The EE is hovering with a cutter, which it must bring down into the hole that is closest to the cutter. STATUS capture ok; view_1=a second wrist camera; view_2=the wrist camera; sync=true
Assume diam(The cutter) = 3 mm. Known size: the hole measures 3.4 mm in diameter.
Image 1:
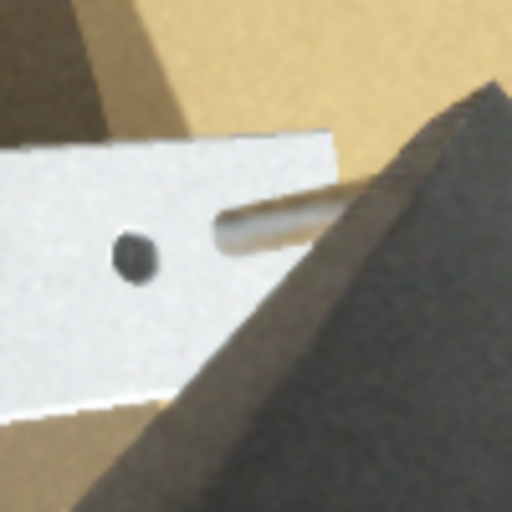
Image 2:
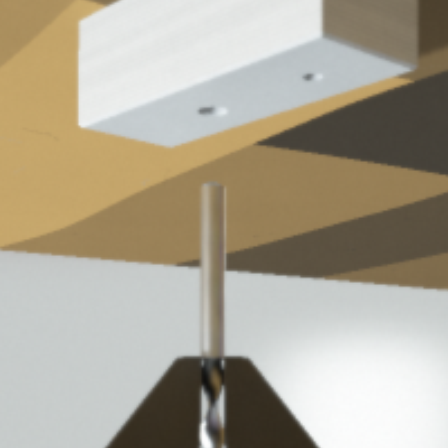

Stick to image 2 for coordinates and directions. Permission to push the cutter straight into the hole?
Yes. It's lined up and straight, so slide it straight in.
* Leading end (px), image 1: [229, 234]
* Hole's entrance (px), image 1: [136, 255]
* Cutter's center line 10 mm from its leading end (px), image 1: [337, 210]
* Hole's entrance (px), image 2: [212, 111]
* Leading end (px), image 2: [212, 185]
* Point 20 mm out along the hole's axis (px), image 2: [212, 268]
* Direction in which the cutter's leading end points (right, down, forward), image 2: [0.00, -1.00, 0.05]
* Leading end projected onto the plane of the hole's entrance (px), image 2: [212, 111]
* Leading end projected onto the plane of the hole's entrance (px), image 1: [136, 255]
